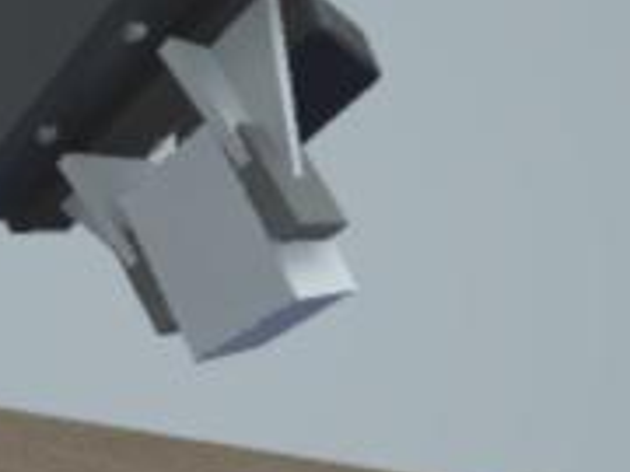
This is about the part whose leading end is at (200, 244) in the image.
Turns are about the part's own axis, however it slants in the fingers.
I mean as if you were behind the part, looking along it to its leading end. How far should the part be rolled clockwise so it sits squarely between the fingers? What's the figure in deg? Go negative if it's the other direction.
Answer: 3
